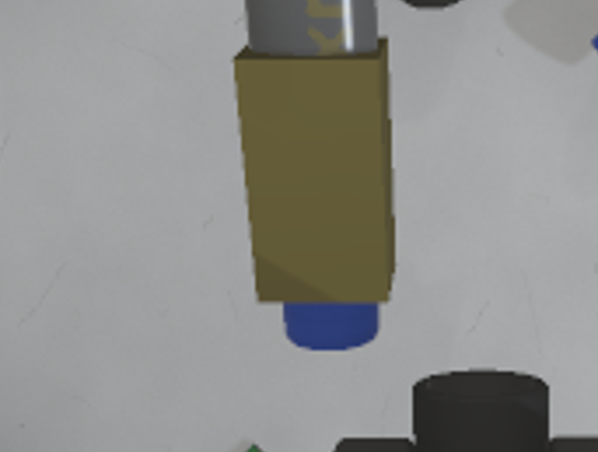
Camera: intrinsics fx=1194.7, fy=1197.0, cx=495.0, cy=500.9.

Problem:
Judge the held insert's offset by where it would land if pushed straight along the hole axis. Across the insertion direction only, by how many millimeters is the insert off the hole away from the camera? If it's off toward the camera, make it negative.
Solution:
+22 mm
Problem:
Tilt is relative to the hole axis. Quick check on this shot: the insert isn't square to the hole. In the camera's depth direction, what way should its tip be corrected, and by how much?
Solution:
Toward the camera, 12.7°
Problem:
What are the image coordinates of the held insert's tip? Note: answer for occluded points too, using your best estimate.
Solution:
(332, 333)
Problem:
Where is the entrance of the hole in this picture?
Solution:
(480, 383)
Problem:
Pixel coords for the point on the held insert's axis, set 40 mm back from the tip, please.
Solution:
(312, 19)
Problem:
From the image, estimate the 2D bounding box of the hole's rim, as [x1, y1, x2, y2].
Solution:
[426, 372, 534, 395]
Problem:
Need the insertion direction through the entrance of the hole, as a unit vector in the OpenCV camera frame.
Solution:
[0.01, 0.95, 0.31]
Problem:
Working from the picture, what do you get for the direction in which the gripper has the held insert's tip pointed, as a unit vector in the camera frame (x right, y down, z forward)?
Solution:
[-0.01, 0.86, 0.51]
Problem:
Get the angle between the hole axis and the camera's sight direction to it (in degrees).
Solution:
77.5 degrees
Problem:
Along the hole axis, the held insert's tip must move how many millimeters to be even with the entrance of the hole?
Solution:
3 mm
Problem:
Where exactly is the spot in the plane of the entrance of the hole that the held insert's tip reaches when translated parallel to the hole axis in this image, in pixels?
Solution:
(333, 352)
